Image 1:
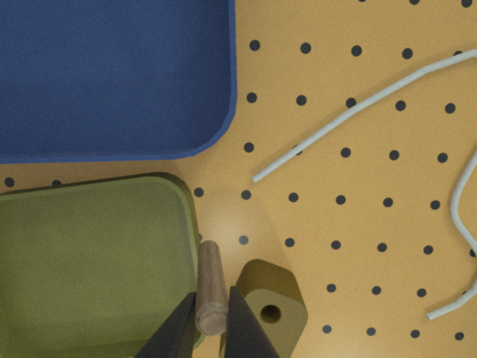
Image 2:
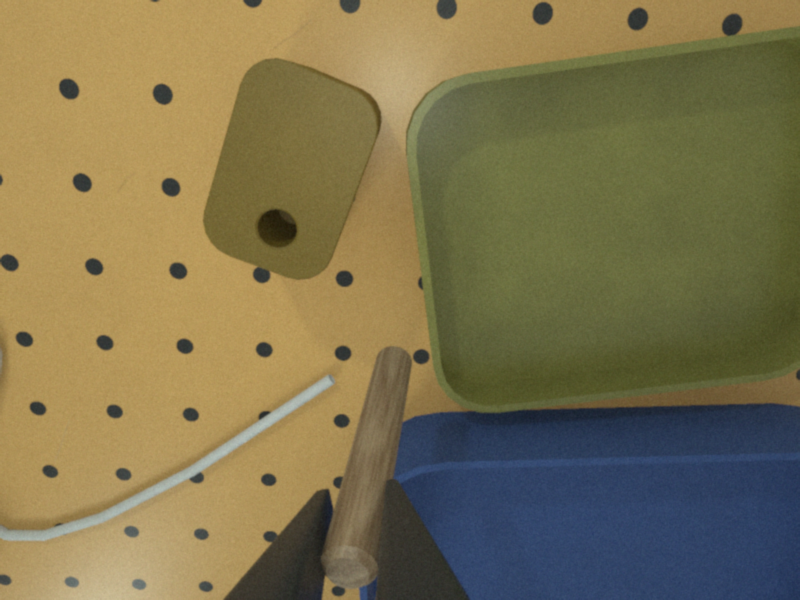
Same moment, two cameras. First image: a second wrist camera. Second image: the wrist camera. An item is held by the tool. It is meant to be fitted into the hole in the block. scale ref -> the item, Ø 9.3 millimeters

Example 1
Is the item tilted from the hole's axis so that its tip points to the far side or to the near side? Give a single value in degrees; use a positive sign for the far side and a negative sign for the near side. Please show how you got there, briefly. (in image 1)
Tip at (208, 249)
50 mm back along its center line: (211, 298)
If it were straight, that would be at (192, 312)
The difference has a component of 13.7 px to the near side
At about 3.12 px/mm, that's 13.7 / 3.12 = 4.4 mm
Its rear end leans asin(4.4 / 50) = 5° that way, so its tip points to the far side
So: 5
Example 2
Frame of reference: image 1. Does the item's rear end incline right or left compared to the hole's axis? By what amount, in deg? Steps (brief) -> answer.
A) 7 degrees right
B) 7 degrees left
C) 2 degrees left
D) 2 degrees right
Tip at (208, 249)
50 mm back along its center line: (211, 298)
If it were straight, that would be at (192, 312)
The difference has a component of 19.2 px right
At about 3.37 px/mm, that's 19.2 / 3.37 = 5.7 mm
Its rear end leans asin(5.7 / 50) = 7° that way, so its tip points left
So: A
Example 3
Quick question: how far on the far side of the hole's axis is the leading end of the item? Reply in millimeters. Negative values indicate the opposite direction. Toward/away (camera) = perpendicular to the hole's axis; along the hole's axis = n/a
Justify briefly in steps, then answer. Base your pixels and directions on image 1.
Image 1: tip at (208, 249), hole at (270, 314)
Image 2: tip at (394, 359), hole at (276, 229)
Let g be the gap along the axis, d the offset away from image 1's camera, and s the offset to the right in image 1
s ≈ -28.4 mm
In image 1 it looks -29.9 mm out along the axis: 0.53 g + 0.84 d + 0.13 s = -29.9
In image 2 it looks 6.0 mm out along the axis: 0.3 g - 0.7 d + 0.65 s = 6.0
Solving: g = 3.5 mm, d = -33.4 mm
So: -33.4
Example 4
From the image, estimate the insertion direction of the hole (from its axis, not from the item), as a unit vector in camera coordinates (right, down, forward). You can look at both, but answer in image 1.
[0.01, -0.17, 0.99]
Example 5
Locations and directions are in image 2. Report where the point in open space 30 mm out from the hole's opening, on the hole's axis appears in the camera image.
(245, 264)
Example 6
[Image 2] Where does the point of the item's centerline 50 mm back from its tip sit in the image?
(362, 506)
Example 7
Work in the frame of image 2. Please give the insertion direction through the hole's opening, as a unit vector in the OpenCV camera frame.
[-0.01, -0.35, 0.94]
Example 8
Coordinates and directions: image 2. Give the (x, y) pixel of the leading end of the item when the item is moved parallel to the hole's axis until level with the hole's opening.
(394, 353)
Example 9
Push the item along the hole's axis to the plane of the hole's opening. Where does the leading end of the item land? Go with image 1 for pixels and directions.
(209, 246)
